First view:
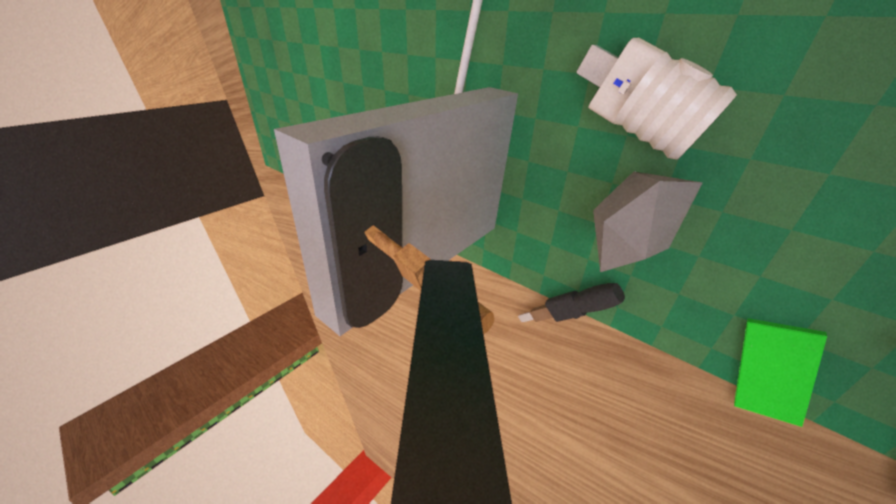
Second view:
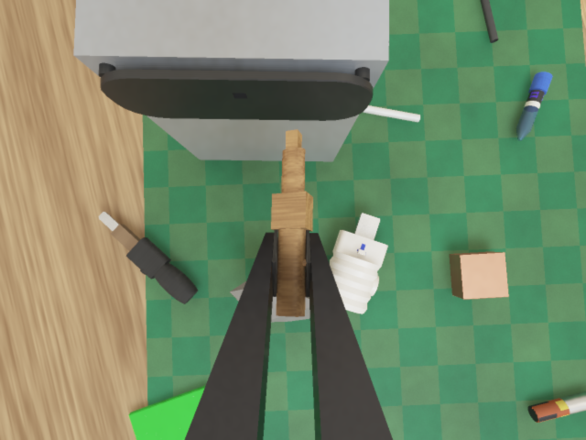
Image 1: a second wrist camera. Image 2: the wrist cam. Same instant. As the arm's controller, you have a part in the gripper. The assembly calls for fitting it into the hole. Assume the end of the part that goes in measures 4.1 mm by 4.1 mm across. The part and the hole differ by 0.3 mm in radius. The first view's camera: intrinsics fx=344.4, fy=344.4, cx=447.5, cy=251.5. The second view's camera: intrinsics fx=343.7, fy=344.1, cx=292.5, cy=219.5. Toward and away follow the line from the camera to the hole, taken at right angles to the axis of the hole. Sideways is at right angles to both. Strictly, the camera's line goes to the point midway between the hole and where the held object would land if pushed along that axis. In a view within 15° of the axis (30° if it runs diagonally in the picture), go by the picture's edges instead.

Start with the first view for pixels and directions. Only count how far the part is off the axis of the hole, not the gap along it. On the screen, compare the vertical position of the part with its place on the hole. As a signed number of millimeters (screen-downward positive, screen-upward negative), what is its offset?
-8 mm

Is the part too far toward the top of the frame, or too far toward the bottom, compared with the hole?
Too far toward the top

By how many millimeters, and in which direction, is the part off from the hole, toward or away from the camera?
19 mm toward the camera

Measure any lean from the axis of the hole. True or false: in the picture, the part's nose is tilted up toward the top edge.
True

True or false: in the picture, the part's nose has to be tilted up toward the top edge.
False

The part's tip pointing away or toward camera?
away

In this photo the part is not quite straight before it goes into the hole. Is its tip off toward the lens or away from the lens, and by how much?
Away from the lens, 5°
